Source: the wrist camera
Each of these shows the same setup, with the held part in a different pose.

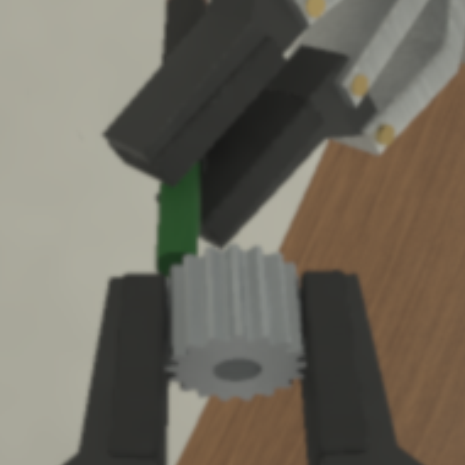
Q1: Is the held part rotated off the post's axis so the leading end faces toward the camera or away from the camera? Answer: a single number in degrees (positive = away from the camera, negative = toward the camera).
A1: -5.7
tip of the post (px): [176, 266]
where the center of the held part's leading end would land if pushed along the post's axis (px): [232, 266]
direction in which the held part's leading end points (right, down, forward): [-0.04, -0.71, 0.70]

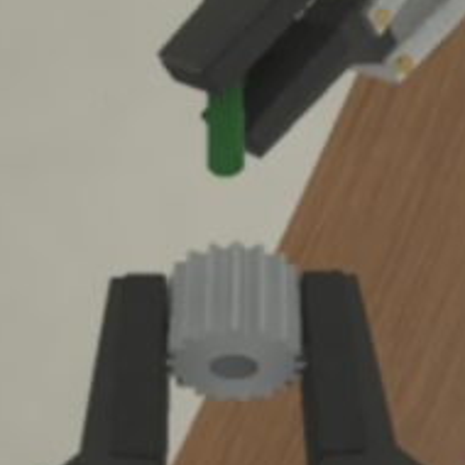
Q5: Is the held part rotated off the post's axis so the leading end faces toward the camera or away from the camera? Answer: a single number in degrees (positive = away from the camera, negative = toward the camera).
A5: -2.2
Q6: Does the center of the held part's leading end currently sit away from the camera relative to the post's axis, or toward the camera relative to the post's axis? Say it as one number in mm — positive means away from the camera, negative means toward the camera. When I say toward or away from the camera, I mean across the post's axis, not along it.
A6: 0
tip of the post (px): [225, 163]
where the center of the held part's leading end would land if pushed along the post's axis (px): [232, 161]
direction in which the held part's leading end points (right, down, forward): [0.02, -0.68, 0.73]

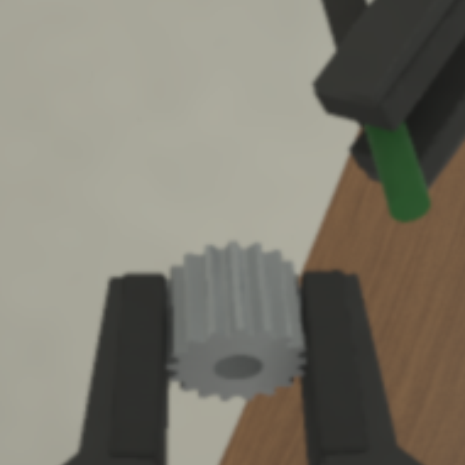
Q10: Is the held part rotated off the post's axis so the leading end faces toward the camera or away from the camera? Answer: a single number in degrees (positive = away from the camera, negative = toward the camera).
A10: -3.1
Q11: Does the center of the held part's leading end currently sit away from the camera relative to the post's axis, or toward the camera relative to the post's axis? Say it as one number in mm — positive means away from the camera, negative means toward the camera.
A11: 1
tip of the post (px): [410, 207]
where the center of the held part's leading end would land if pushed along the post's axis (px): [228, 247]
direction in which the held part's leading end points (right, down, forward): [-0.05, -0.68, 0.73]

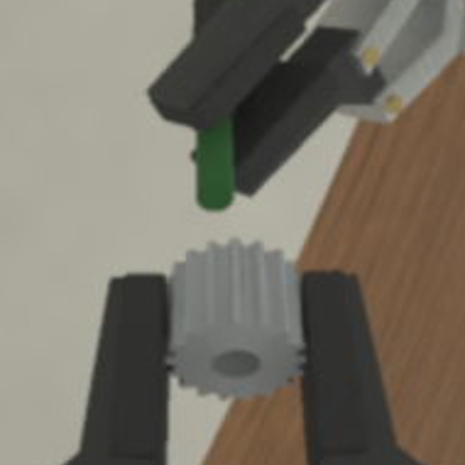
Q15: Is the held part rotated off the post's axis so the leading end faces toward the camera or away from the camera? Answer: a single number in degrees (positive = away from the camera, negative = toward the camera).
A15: -5.1
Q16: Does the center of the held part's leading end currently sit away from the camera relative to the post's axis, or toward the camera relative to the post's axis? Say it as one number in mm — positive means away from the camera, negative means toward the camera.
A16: -1
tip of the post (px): [214, 197]
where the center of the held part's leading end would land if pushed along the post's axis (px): [230, 191]
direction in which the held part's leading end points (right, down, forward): [-0.01, -0.64, 0.77]

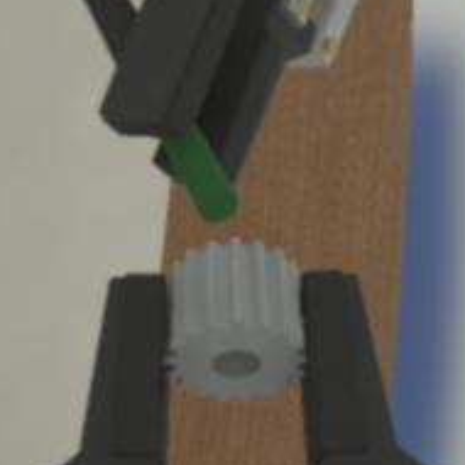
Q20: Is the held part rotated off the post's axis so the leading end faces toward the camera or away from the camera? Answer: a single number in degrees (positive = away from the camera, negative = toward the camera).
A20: 7.4
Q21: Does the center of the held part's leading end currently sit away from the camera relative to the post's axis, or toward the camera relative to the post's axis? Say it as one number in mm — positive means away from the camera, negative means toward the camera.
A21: 2
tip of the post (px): [219, 207]
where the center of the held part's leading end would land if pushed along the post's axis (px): [203, 225]
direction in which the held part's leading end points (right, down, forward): [-0.01, -0.64, 0.77]
